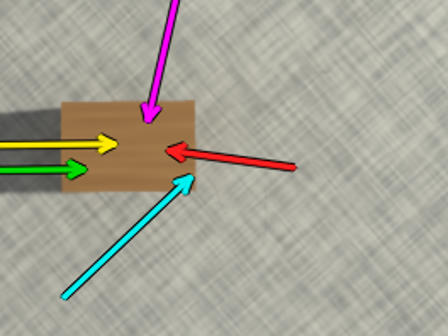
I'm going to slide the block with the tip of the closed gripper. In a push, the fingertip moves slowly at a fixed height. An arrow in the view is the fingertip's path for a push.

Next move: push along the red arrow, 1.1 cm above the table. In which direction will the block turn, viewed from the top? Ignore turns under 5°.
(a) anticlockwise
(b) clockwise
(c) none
c
